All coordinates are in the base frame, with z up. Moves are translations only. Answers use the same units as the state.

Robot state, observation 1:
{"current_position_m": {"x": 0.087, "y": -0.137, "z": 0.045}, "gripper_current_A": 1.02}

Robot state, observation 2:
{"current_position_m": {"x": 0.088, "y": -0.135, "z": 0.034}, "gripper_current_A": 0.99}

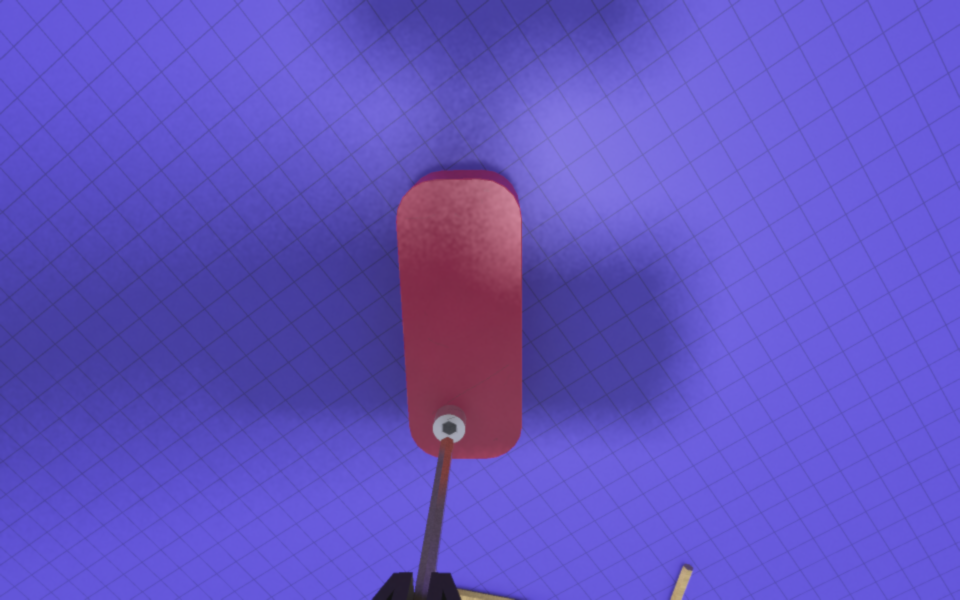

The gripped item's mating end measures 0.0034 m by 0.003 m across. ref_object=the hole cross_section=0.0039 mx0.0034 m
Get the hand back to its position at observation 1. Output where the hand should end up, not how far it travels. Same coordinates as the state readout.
{"x": 0.087, "y": -0.137, "z": 0.045}
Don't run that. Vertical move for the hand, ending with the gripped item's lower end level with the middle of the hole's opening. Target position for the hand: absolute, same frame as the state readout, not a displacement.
{"x": 0.088, "y": -0.135, "z": 0.028}
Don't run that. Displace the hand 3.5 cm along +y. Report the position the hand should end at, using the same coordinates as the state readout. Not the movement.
{"x": 0.088, "y": -0.100, "z": 0.034}
